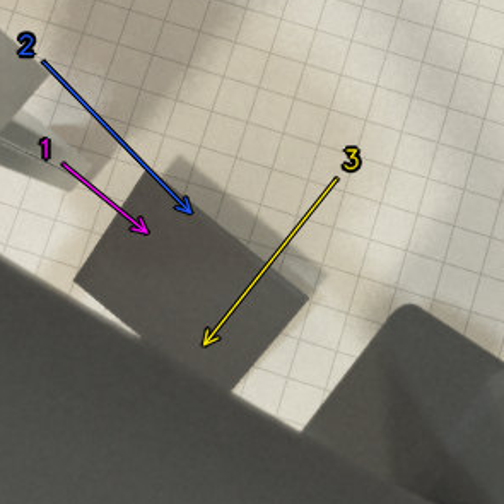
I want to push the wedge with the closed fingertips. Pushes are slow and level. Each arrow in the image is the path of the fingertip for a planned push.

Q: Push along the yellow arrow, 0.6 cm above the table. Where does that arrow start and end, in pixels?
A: From (336, 179) to (204, 344)

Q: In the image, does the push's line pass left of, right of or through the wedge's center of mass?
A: Right of it

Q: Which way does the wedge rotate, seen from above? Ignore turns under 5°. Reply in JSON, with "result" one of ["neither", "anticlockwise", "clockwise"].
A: {"result": "clockwise"}
